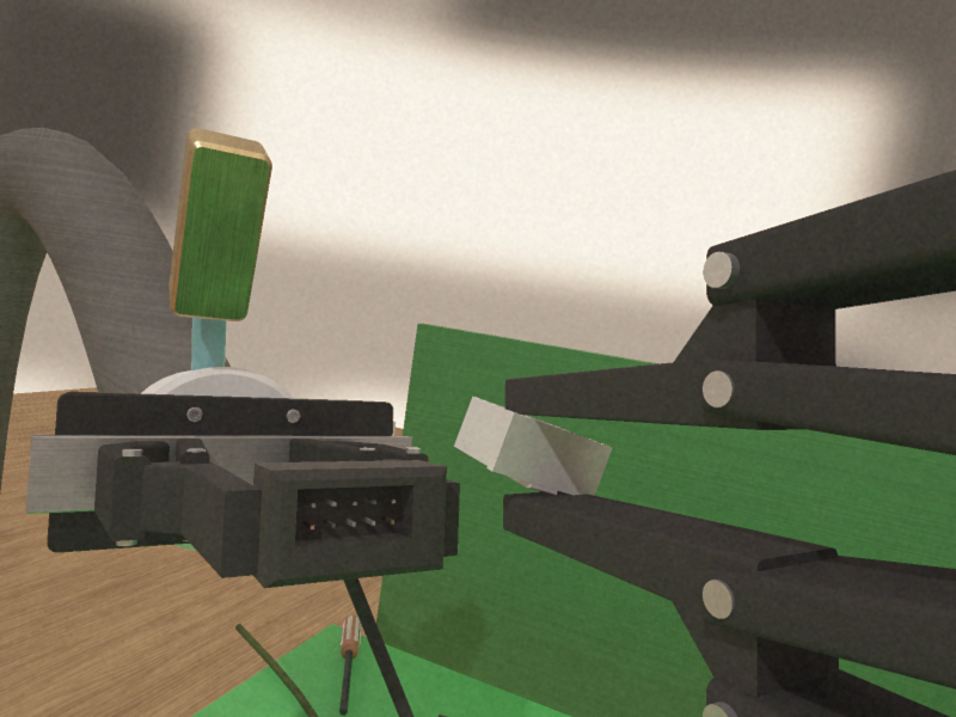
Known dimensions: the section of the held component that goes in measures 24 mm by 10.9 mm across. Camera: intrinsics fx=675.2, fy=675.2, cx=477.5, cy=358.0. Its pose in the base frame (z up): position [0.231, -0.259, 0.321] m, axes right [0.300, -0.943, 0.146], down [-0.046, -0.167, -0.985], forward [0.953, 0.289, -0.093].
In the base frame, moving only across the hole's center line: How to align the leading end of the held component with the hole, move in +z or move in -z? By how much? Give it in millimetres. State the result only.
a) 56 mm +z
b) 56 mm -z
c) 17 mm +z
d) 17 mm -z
d
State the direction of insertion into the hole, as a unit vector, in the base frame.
[0.67, 0.72, -0.19]
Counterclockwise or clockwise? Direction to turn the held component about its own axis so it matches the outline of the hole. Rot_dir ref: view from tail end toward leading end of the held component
Counterclockwise
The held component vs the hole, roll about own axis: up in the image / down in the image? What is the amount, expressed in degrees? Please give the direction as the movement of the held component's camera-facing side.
15° up
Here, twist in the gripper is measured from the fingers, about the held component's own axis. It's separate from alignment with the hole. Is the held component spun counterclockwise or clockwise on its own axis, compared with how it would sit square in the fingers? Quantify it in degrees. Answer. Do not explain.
16° clockwise
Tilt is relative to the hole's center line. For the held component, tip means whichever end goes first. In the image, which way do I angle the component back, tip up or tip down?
Tip down
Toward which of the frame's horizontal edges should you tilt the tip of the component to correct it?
Toward the bottom edge
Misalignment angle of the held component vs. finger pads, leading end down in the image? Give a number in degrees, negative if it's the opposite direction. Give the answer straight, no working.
-11
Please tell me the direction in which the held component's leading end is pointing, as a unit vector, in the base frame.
[0.68, 0.73, 0.00]
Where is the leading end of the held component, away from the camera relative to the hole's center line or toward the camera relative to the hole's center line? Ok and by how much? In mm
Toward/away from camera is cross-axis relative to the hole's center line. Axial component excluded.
26 mm away
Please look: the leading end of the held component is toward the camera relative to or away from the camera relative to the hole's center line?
Away
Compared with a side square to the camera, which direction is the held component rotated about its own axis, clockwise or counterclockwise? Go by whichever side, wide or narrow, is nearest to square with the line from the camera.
Counterclockwise
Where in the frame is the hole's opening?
(357, 515)
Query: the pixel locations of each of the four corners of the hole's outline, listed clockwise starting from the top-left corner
(297, 489), (413, 485), (411, 539), (294, 548)
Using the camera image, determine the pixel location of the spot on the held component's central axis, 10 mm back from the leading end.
(534, 448)
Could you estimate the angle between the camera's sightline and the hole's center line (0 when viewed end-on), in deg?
23
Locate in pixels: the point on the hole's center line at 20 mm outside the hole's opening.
(397, 534)
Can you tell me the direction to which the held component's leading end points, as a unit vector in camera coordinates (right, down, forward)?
[-0.48, -0.15, 0.86]
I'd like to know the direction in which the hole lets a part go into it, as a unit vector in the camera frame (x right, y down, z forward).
[-0.50, 0.04, 0.86]
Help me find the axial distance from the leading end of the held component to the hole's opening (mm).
7
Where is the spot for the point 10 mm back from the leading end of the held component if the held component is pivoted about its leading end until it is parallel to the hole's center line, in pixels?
(535, 439)
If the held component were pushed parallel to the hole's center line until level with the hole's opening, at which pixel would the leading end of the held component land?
(491, 434)
